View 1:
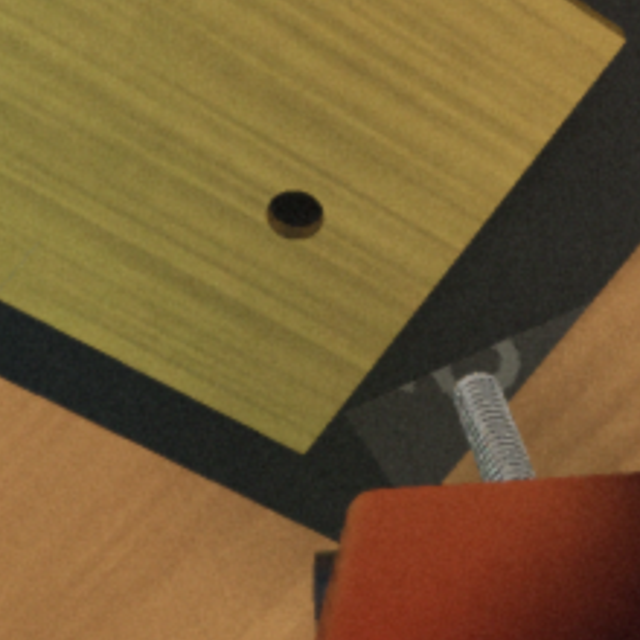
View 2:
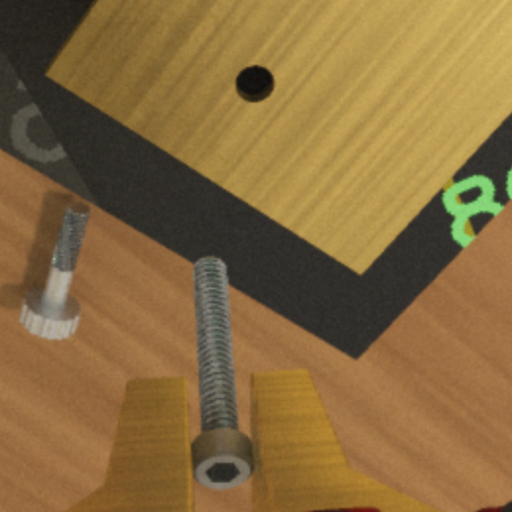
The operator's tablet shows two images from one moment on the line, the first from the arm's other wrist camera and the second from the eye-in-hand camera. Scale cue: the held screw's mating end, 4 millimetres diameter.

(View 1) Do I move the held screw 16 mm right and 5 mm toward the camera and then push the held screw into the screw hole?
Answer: No. That move goes the wrong way. Swing the held screw's rear end 11° left, pivoting on its tip. Shift the held screw 16 mm left and 5 mm toward the camera. Then guide it straight in.
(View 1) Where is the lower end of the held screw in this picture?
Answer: (476, 391)
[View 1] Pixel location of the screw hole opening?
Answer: (295, 215)
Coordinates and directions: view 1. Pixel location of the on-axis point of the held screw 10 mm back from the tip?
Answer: (503, 463)
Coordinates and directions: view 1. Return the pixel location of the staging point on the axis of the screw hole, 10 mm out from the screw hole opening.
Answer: (286, 272)
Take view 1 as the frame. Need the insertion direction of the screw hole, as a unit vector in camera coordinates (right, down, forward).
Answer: [-0.10, -0.54, 0.84]
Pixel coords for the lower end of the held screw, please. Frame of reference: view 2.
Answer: (209, 268)
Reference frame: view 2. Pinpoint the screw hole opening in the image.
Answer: (254, 84)
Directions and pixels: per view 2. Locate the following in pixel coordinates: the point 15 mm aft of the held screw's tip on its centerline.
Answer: (215, 362)
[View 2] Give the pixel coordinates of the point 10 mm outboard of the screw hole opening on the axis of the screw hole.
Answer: (262, 118)
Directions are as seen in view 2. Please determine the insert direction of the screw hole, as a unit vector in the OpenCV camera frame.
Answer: [-0.10, -0.54, 0.84]
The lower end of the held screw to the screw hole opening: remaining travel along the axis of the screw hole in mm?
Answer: 19 mm
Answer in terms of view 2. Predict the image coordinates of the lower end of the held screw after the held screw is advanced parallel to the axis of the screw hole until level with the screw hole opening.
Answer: (201, 192)
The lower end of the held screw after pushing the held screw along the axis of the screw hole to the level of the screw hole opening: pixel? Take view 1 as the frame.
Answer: (471, 275)
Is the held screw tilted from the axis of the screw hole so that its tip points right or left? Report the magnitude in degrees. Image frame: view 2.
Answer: 2° right
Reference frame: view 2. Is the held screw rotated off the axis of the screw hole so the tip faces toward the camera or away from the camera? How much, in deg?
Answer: 10° toward
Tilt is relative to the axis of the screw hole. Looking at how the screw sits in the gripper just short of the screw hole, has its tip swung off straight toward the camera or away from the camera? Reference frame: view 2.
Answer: Its tip has swung 10° toward the camera.
